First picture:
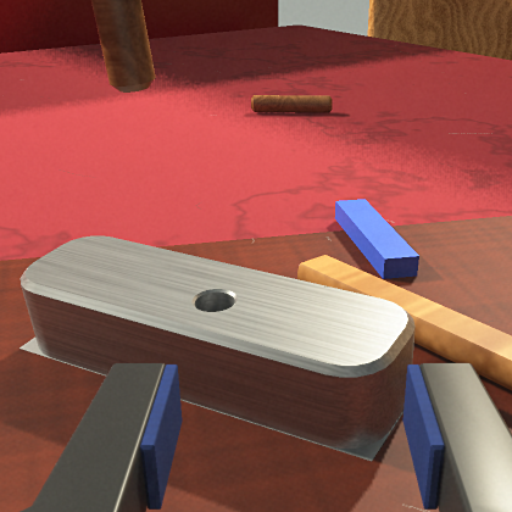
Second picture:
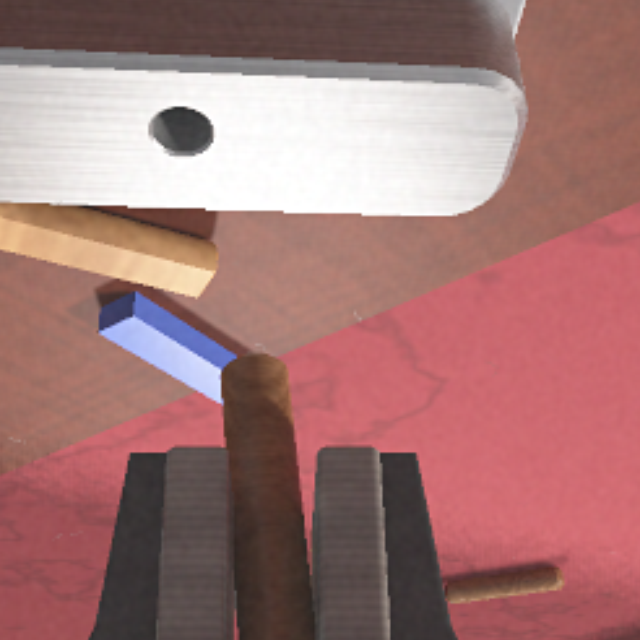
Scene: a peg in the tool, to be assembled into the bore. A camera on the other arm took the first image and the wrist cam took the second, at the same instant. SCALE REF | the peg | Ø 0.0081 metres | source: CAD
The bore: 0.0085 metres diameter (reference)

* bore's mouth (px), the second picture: (181, 132)
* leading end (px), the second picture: (253, 365)
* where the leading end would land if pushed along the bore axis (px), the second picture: (252, 117)

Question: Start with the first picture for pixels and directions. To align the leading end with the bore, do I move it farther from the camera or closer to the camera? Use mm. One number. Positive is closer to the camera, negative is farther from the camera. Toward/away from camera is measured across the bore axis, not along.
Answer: 3.5

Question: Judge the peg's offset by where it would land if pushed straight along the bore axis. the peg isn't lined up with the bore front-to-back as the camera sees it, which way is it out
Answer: back, away from the camera
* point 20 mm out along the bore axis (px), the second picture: (176, 239)
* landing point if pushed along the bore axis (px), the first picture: (166, 297)
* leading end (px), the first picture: (134, 88)
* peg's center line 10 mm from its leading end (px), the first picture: (121, 26)

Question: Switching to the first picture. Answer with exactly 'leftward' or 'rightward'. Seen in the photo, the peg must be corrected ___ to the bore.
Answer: rightward
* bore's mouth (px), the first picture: (214, 300)
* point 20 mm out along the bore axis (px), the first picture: (204, 210)

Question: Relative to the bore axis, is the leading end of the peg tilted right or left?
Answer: right

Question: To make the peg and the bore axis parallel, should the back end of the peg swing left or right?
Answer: right
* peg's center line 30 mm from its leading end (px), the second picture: (273, 598)

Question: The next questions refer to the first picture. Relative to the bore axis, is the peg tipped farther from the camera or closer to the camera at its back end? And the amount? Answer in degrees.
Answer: farther, 2°
